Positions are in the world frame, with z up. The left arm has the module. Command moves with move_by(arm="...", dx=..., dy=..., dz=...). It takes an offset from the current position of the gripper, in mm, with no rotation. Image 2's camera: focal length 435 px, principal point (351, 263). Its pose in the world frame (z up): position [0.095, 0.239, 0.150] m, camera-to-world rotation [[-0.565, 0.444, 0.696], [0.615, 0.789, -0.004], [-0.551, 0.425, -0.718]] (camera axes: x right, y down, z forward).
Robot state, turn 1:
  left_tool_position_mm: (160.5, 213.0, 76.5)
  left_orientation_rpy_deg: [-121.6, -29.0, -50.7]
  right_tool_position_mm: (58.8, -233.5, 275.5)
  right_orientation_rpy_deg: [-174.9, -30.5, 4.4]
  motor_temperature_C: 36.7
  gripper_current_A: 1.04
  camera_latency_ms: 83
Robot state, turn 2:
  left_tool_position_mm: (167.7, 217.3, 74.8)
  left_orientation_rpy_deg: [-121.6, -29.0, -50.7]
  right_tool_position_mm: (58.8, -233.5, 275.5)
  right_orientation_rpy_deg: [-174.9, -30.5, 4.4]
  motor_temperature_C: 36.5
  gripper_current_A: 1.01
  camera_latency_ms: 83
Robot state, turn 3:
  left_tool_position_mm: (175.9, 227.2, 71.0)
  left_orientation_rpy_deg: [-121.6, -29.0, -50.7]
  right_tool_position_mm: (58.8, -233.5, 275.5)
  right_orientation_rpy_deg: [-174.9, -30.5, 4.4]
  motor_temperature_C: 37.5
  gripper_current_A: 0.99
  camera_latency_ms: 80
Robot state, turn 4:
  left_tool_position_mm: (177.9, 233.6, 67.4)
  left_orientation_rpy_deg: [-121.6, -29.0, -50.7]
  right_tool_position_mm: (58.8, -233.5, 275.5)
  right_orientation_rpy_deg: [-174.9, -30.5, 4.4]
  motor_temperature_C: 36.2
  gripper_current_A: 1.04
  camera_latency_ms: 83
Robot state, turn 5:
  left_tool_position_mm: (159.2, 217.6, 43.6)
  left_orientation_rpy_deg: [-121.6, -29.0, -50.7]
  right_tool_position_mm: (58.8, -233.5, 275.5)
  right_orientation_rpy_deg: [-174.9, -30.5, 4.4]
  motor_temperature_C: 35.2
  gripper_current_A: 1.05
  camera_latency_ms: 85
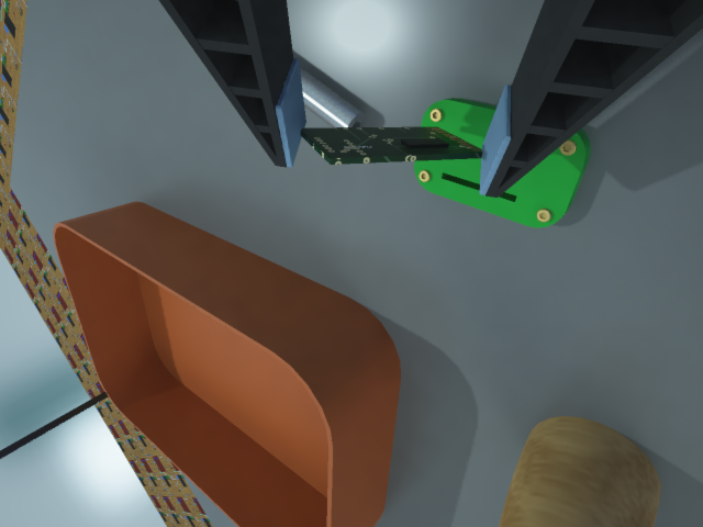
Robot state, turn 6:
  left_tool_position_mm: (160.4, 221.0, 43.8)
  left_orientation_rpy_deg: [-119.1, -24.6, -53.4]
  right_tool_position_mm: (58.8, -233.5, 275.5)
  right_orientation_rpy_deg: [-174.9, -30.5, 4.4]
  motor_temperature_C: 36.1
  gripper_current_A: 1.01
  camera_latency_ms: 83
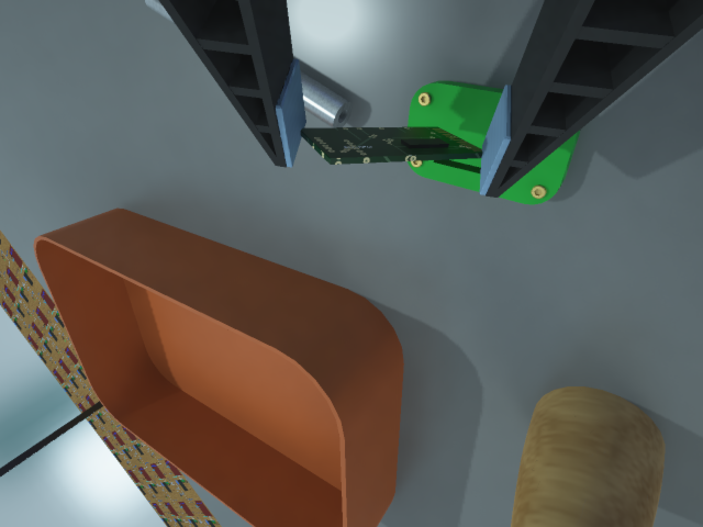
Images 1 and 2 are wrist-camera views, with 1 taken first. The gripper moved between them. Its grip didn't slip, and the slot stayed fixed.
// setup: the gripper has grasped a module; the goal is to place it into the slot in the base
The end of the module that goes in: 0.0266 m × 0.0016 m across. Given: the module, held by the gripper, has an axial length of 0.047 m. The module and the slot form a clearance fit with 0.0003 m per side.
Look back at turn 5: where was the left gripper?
(159.2, 217.6, 43.6)
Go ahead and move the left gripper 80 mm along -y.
move_by(arm="left", dx=0.0, dy=-80.0, dz=0.0)
